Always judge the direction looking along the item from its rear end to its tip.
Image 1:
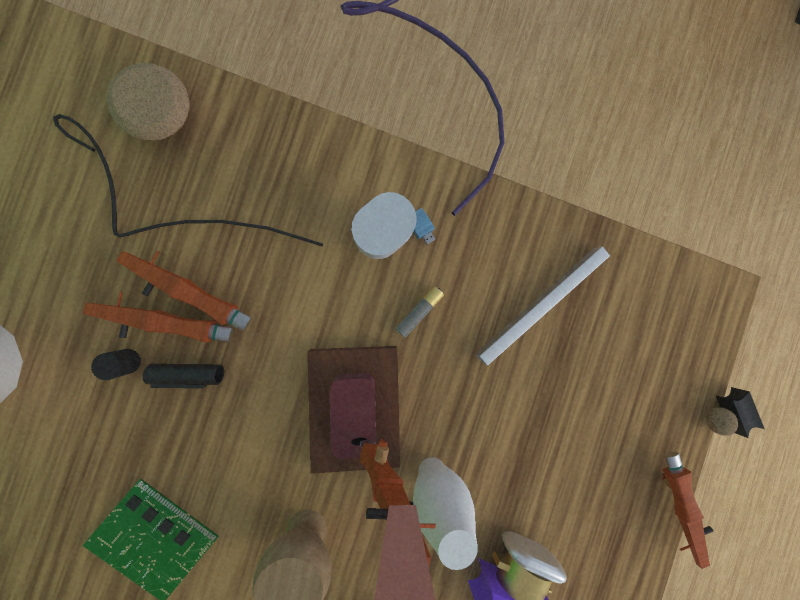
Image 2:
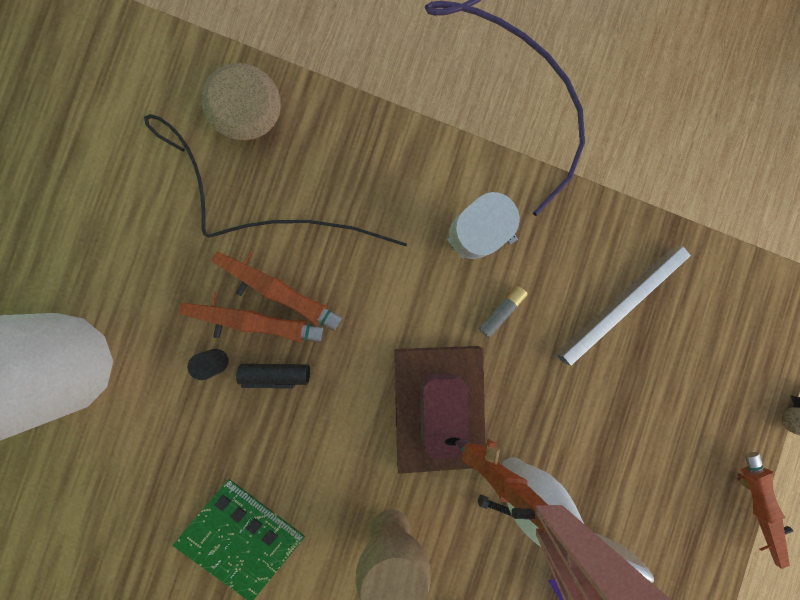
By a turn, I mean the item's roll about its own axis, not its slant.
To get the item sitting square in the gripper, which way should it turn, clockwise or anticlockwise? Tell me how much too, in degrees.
anticlockwise, 16°

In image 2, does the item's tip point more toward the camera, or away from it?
away
